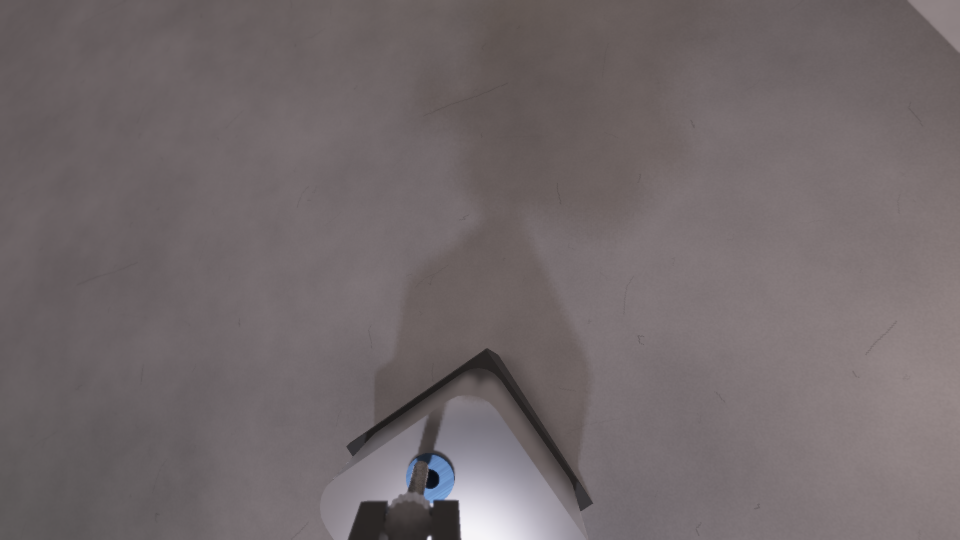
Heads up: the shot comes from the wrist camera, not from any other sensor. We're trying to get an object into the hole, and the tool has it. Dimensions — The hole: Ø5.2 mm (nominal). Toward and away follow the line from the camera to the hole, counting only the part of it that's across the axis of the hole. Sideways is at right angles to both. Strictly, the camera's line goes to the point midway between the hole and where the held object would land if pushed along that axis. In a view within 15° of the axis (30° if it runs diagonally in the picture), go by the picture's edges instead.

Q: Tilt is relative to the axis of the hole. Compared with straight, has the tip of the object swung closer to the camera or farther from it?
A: farther

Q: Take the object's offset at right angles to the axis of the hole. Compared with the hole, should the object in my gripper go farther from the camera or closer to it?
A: It should go farther from the camera.

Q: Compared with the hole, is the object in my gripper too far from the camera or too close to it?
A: It's too close to the camera.

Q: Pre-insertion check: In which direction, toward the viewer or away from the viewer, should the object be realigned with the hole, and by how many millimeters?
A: Away from the viewer, 2.5 mm

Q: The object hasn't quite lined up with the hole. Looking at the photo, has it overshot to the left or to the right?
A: It has overshot to the left.

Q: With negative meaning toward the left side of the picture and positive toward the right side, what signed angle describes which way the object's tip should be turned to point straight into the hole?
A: +5°

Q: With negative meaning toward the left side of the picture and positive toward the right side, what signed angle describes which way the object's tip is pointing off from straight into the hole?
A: -5°
